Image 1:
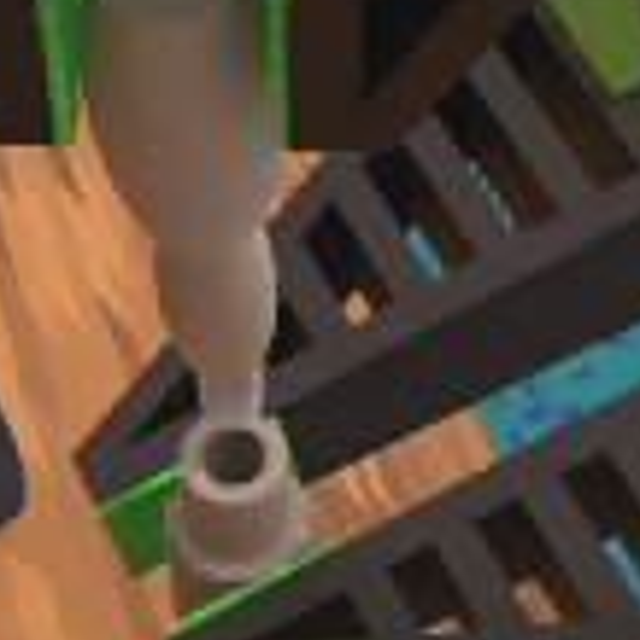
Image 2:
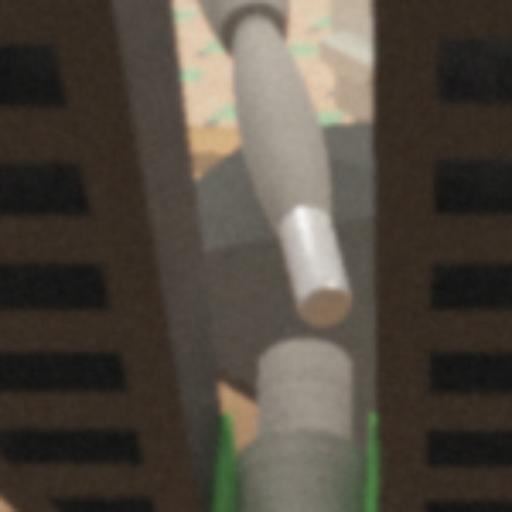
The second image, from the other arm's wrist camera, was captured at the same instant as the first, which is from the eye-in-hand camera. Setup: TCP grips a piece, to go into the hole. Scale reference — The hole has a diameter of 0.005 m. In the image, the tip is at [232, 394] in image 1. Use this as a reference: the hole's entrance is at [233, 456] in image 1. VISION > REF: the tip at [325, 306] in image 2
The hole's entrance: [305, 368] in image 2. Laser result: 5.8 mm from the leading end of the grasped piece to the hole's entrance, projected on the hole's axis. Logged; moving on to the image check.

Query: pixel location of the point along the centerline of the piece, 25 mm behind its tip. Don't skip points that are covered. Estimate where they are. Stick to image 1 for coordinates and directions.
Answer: [215, 279]
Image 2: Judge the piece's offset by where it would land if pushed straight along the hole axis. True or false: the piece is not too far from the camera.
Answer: True
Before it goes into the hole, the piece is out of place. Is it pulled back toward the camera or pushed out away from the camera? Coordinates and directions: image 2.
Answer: Pulled back
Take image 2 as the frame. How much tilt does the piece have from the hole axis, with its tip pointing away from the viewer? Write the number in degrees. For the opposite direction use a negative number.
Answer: -8
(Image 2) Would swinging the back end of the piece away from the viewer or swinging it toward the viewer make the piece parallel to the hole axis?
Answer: Toward
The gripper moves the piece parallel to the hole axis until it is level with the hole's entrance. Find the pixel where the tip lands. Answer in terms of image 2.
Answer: [324, 362]
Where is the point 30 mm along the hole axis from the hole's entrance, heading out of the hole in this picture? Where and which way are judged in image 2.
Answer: [311, 102]
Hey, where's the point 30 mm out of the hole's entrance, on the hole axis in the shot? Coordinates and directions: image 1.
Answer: [222, 228]
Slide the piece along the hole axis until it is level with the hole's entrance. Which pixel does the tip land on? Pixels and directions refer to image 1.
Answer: [234, 434]
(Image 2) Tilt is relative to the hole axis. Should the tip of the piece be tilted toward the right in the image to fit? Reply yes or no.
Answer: no
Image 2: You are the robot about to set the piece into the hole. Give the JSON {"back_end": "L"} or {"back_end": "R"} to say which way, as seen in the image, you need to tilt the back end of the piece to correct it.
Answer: {"back_end": "R"}
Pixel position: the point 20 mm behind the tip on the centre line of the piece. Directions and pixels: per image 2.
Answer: [285, 154]
